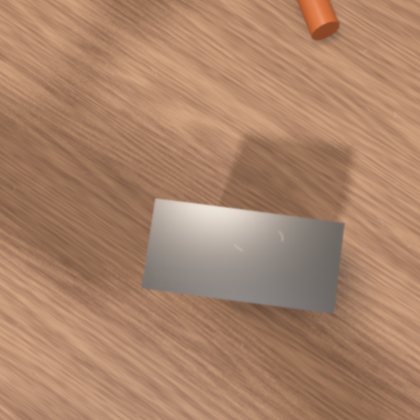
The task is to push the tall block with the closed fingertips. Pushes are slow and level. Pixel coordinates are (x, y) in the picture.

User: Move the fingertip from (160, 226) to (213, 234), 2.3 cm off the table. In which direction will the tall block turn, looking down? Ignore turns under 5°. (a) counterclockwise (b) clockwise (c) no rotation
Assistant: c
